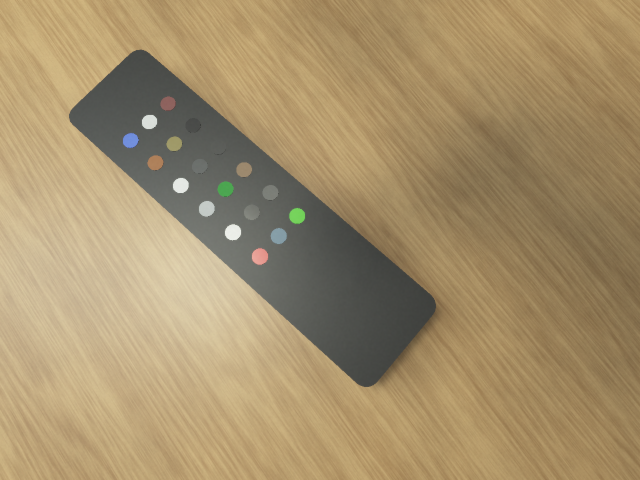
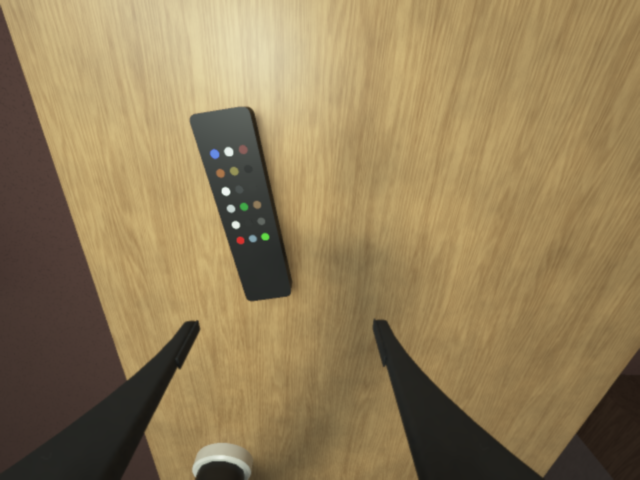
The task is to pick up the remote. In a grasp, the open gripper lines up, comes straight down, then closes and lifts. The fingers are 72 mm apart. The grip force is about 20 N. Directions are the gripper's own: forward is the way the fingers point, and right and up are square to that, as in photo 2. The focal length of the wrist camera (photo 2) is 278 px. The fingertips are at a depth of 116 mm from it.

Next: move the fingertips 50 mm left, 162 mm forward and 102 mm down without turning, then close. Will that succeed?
No.

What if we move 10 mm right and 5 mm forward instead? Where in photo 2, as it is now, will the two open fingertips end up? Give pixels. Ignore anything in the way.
(226, 316) and (392, 315)

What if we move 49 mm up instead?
(175, 213) and (386, 214)
